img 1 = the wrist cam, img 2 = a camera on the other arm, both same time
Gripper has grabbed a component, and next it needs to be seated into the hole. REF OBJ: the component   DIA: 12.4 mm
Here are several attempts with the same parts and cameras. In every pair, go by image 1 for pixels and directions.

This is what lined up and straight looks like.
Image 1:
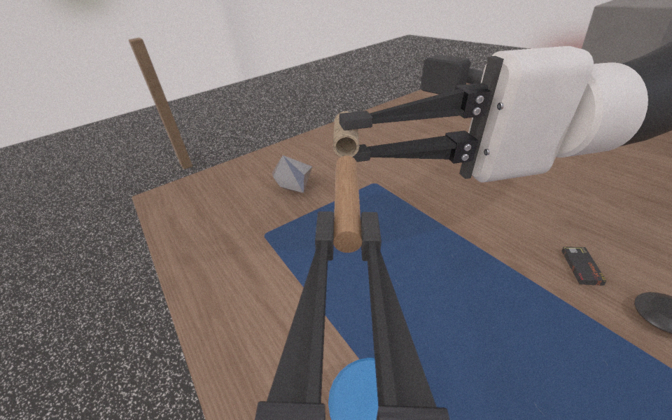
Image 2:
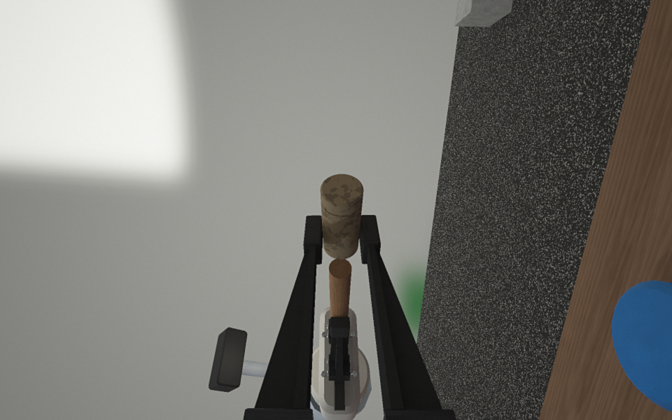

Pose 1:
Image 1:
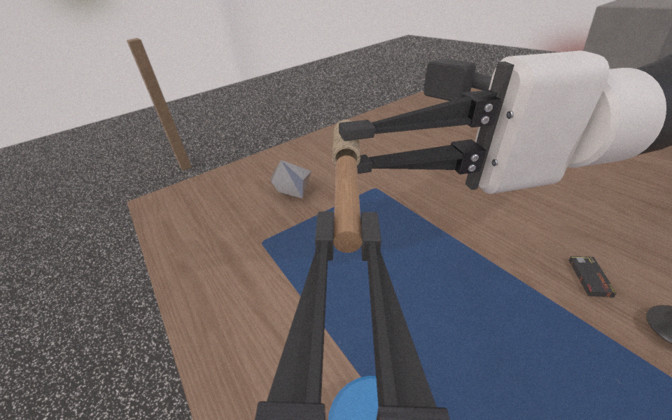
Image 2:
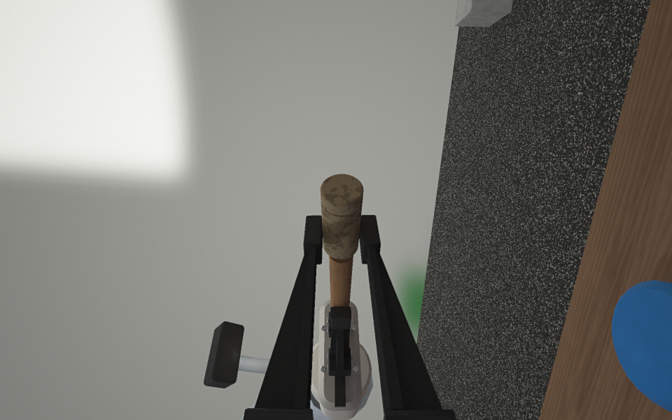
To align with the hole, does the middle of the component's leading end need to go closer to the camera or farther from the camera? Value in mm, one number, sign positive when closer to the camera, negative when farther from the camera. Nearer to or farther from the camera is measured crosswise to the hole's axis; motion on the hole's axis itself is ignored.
0.4
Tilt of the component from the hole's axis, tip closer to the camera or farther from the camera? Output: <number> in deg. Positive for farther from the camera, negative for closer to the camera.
0.0

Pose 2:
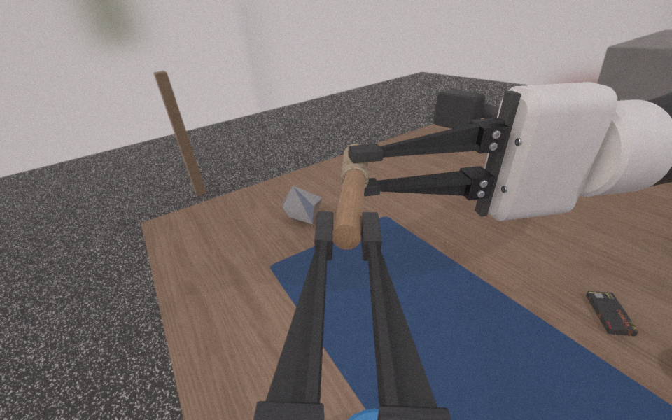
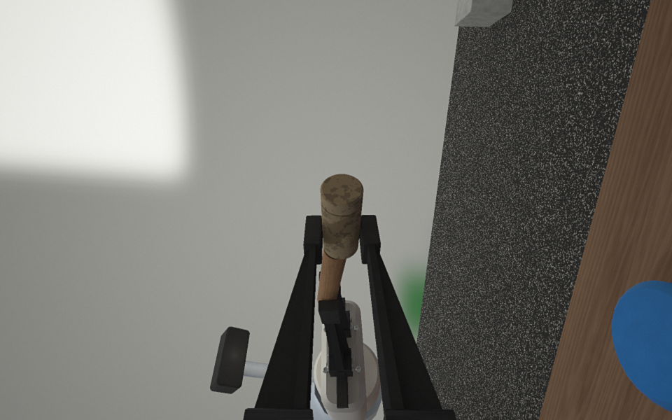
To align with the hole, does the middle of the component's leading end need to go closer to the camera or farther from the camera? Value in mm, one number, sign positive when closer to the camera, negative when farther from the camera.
-2.3
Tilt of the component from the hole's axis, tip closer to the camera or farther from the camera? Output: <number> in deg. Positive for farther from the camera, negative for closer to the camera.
5.2
